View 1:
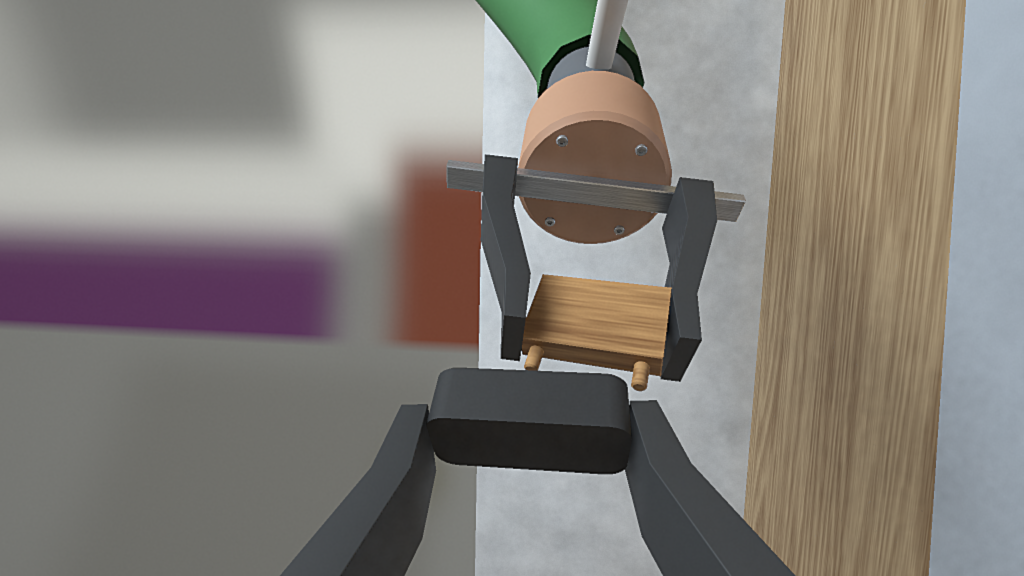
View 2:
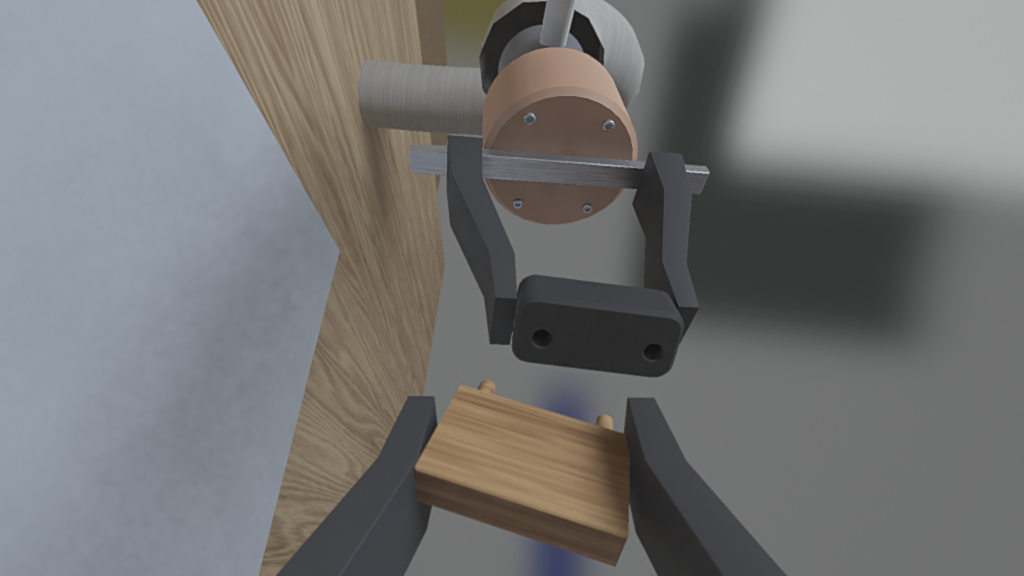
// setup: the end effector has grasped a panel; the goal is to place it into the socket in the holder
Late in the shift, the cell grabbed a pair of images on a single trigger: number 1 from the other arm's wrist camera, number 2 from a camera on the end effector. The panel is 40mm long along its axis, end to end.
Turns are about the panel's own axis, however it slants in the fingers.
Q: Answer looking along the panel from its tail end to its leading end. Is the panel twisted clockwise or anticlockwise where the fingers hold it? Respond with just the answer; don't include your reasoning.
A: clockwise
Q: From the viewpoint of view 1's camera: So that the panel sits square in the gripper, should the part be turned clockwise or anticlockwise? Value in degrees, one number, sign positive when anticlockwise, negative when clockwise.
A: -12
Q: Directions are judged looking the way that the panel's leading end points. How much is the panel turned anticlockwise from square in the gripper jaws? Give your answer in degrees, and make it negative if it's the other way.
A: -12
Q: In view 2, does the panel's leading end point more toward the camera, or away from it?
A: away
